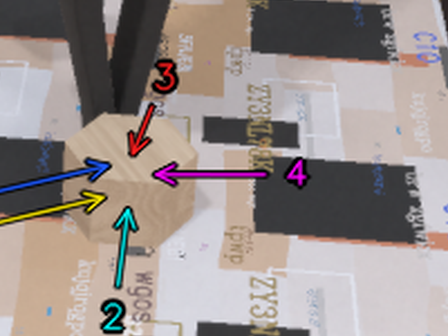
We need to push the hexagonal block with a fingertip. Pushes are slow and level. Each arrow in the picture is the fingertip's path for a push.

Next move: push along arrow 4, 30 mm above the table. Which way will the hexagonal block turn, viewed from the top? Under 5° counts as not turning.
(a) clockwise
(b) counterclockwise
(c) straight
a
